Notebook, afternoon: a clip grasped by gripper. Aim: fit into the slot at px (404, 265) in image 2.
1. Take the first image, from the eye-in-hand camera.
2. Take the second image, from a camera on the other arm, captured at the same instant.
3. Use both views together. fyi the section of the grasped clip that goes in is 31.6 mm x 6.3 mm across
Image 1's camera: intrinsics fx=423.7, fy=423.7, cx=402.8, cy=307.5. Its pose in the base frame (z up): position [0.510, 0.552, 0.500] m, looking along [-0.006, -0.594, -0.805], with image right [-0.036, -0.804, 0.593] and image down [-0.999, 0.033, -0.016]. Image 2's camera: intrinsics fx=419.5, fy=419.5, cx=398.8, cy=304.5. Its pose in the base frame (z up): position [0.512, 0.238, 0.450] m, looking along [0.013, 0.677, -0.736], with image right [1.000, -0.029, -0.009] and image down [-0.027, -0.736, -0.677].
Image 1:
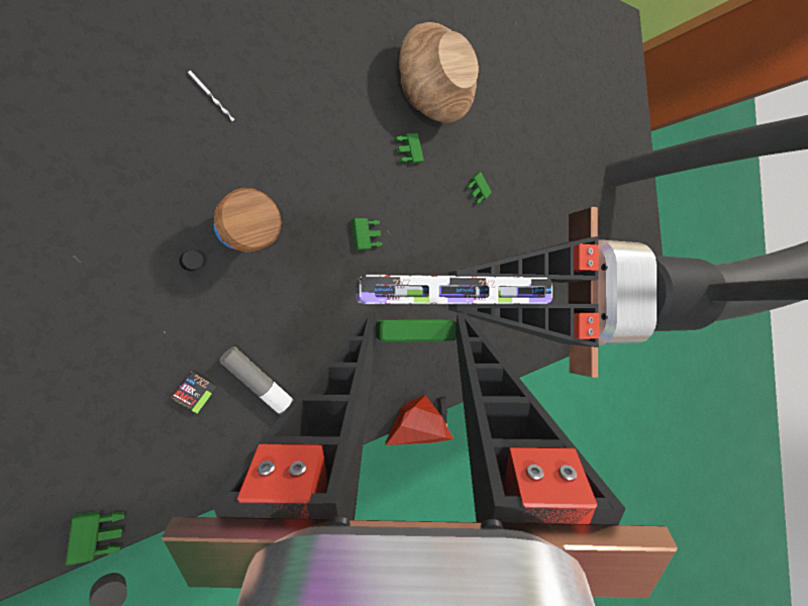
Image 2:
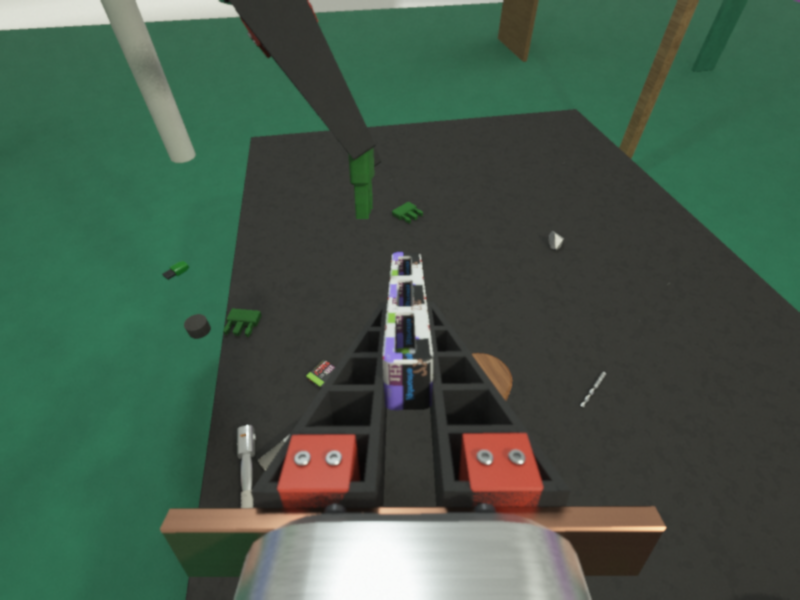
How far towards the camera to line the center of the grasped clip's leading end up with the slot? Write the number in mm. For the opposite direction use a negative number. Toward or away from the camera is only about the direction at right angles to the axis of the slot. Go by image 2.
6.4

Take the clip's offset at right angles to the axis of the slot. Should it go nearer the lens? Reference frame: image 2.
Yes

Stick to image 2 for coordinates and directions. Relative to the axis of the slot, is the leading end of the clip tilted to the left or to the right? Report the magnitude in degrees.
0°

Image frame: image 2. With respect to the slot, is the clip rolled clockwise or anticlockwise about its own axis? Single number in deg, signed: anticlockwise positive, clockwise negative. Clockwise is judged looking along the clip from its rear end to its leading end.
0
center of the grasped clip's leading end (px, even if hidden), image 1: [403, 327]
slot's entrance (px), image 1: [402, 291]
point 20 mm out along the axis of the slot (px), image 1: [410, 289]
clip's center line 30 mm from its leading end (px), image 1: [417, 330]
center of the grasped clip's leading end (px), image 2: [364, 213]
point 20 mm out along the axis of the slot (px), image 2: [404, 228]
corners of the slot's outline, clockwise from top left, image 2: [398, 256], [411, 256], [412, 275], [397, 275]
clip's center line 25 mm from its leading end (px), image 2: [362, 162]
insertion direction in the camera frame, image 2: [0.02, 0.92, 0.40]
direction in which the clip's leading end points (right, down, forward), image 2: [0.02, 0.92, 0.40]
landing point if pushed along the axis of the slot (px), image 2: [367, 263]
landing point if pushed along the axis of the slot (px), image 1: [393, 325]

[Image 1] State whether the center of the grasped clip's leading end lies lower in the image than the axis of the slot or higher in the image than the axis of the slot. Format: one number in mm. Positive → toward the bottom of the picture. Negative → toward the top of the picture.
20.4

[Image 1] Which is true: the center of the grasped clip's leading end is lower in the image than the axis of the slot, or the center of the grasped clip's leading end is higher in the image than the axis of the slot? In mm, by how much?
lower, 20.4 mm
